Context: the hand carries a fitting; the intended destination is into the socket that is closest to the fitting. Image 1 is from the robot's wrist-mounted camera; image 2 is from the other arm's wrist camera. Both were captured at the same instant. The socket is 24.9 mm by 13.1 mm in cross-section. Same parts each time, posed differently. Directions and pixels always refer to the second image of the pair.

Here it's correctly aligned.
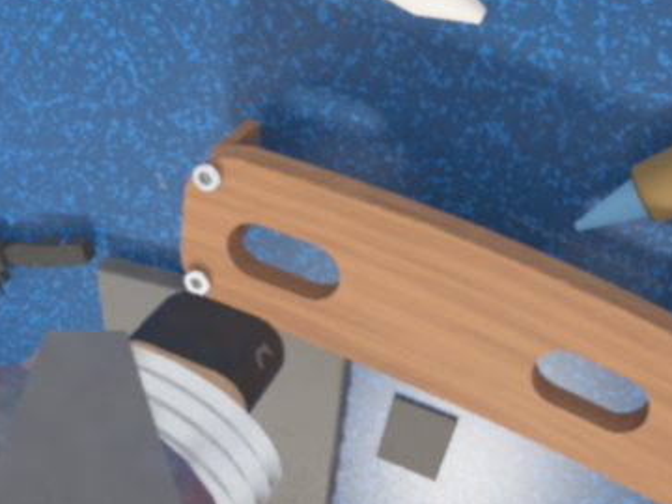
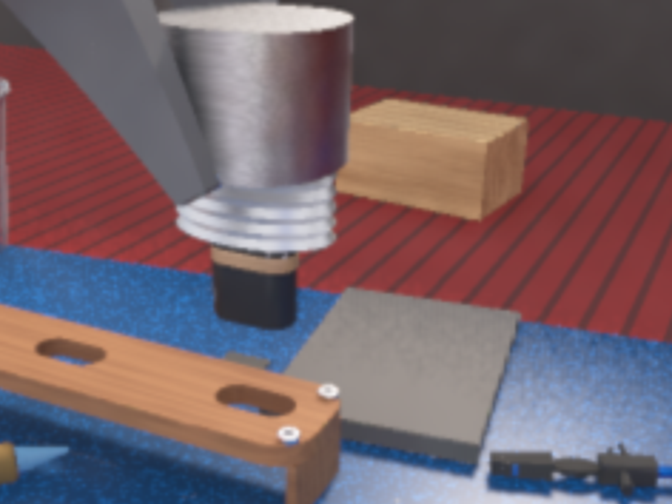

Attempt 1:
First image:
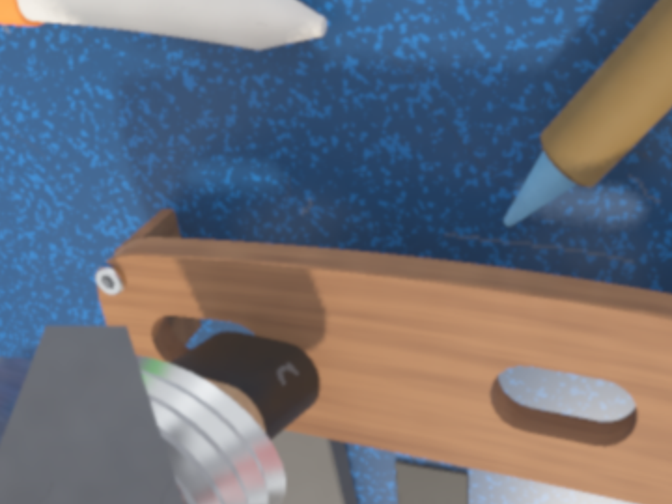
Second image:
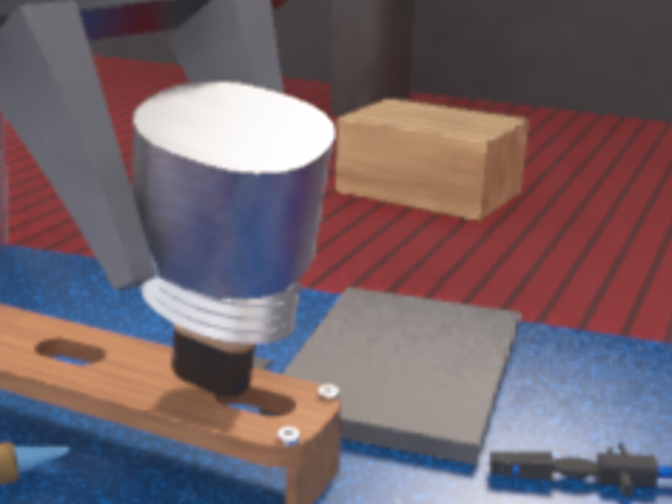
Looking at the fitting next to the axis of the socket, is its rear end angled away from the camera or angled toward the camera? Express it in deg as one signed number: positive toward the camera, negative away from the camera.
11

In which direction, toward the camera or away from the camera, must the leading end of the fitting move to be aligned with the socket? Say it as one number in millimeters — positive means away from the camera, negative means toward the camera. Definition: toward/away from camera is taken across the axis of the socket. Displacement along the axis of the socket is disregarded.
-6

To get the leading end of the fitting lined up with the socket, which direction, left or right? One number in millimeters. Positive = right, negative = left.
13

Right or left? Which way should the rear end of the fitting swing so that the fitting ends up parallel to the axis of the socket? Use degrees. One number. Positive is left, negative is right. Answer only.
6

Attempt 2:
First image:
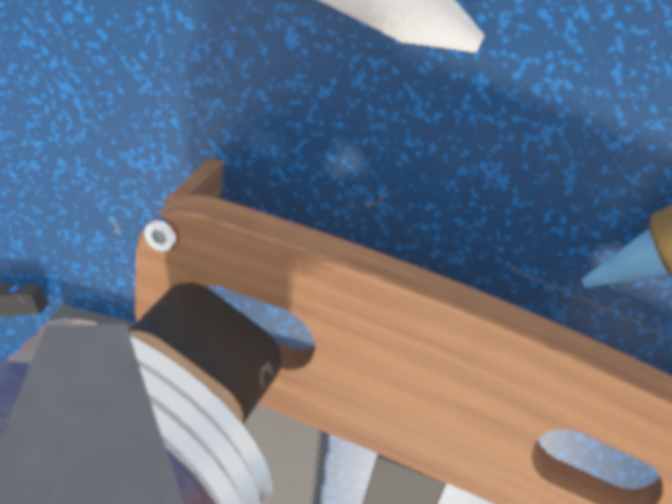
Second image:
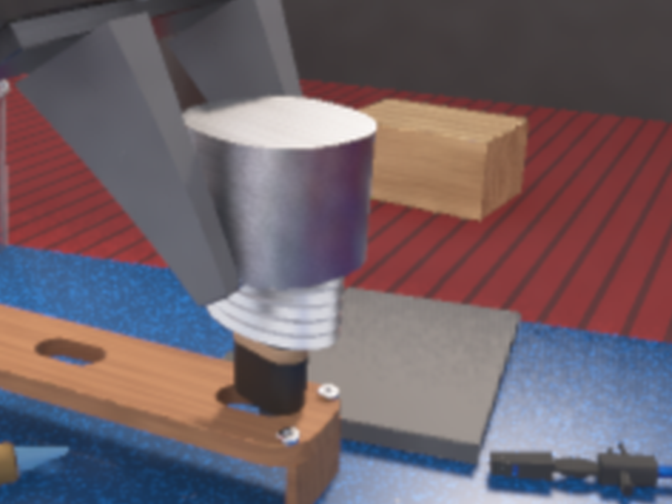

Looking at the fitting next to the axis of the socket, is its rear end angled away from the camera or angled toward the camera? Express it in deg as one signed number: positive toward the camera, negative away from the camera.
1

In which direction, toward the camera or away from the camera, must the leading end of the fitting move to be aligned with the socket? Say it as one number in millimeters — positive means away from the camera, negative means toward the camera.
1

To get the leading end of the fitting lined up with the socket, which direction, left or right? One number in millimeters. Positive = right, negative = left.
-4

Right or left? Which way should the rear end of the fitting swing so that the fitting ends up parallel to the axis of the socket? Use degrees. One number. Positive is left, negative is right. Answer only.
2

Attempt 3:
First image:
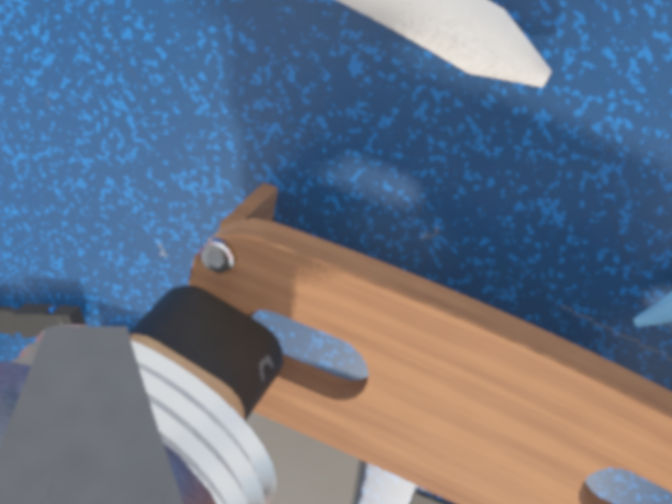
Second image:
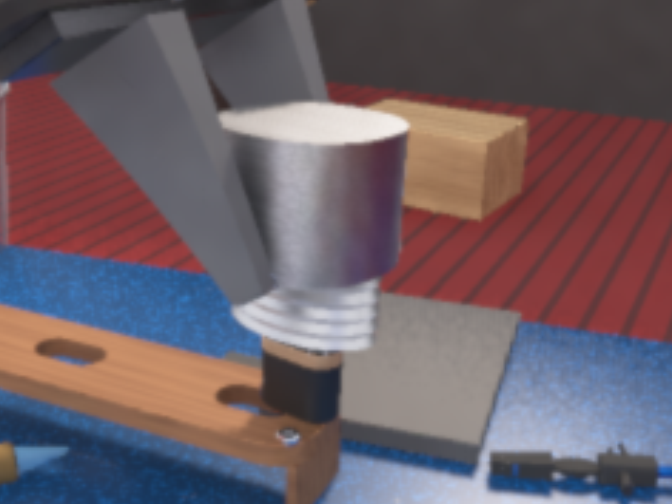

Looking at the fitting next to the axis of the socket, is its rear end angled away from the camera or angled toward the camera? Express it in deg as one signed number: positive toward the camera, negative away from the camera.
-2

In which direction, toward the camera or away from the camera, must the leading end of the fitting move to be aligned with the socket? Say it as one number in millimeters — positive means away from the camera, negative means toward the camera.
7

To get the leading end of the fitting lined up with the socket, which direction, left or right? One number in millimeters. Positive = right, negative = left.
-13

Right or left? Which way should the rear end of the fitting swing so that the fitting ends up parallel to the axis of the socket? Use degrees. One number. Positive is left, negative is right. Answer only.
1

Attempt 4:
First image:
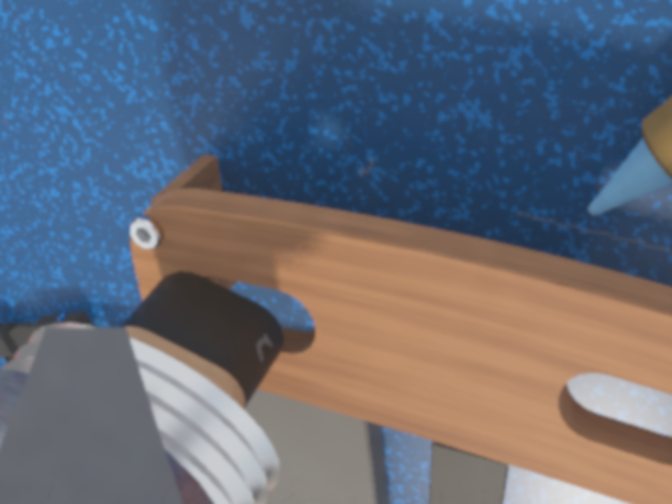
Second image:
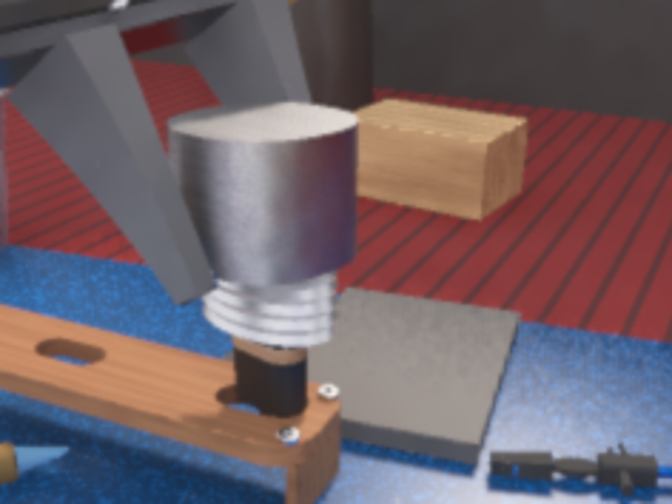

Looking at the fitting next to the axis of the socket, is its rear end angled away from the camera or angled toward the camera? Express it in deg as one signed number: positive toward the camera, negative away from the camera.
-2

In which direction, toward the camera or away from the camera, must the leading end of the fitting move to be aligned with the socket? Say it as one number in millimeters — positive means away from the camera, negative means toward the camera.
2

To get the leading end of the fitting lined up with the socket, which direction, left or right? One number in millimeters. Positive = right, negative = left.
-5

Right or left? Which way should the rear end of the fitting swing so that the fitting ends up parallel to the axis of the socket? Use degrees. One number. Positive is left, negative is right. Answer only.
-2

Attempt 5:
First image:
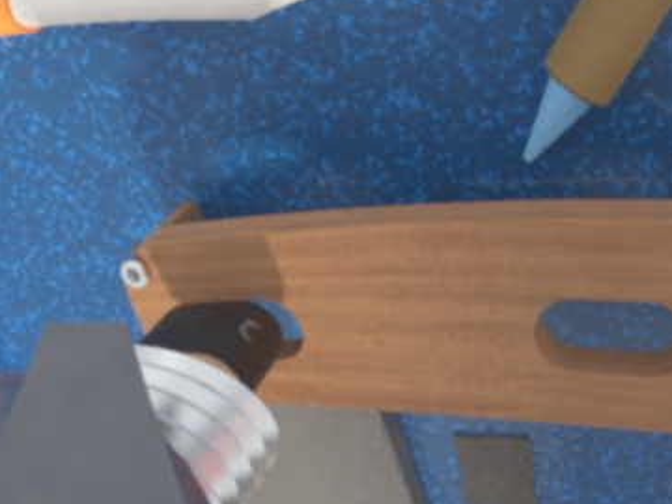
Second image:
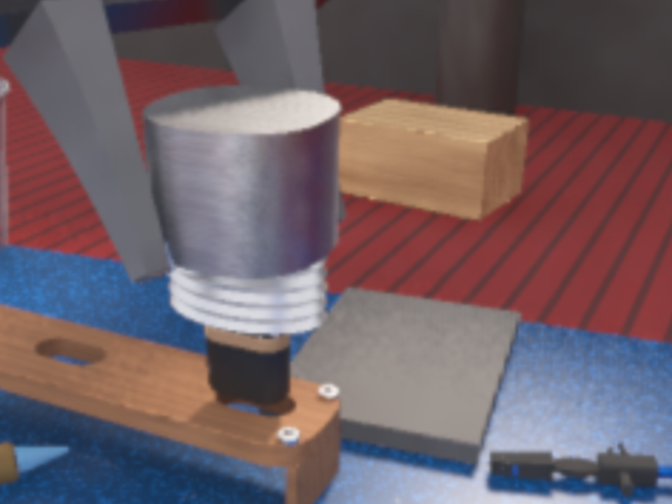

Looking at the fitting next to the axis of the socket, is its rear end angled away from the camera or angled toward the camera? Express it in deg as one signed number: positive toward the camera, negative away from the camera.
1

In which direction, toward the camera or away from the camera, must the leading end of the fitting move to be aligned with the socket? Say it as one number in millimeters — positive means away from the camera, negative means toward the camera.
3

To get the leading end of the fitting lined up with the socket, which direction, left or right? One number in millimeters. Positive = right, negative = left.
2

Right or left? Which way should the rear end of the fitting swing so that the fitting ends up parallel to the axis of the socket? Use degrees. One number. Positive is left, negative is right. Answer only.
-1
